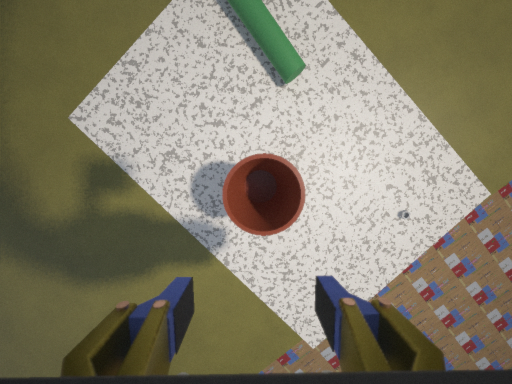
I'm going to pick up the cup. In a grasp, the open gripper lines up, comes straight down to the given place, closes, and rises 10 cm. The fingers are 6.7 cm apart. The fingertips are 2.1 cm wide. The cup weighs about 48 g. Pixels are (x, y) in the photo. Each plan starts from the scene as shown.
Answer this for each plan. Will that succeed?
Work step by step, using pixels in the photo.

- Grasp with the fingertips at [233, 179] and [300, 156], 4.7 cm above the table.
Way in: a finger hits the cup at [228, 185].
Answer: No.

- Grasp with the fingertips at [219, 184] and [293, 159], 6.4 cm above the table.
Way in: clear.
The fingers overlap it by 2.0 cm from their tips.
Width at the pads: 6.1 cm
Once gripped, the pads press on it about 10° from head-on.
Weight: about 48 g
Center of mass: [261, 189], 2.0 cm horizontally from the middle of where it's gripped
The pads can hold that.
Answer: Yes.
